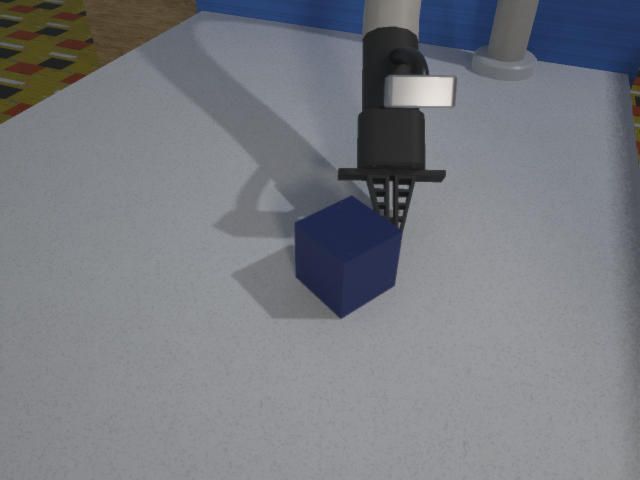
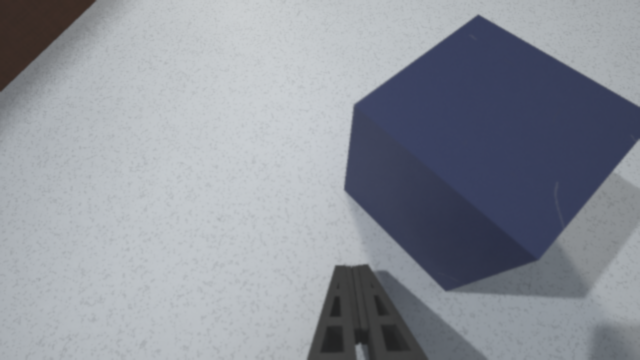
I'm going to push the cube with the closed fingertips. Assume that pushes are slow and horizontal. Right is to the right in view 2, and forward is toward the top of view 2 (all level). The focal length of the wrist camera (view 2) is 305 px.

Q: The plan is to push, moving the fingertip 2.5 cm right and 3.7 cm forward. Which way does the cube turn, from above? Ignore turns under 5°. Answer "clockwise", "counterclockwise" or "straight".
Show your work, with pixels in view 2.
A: The push goes from (351, 272) to (405, 184).
In view 2, it goes mostly up.
The center of mass is at (460, 162). Projected to the push's height, it's at (440, 188).
The push's line passes left of the center of mass.
Pushing up, left of the center of mass, turns it clockwise.
Answer: clockwise

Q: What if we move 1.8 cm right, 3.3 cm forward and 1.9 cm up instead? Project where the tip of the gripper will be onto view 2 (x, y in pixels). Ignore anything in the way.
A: (399, 170)

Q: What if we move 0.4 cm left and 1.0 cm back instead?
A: (342, 300)

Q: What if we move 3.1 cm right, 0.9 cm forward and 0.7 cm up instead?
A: (433, 243)

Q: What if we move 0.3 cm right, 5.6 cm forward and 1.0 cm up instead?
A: (354, 135)

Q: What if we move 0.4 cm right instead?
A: (362, 272)
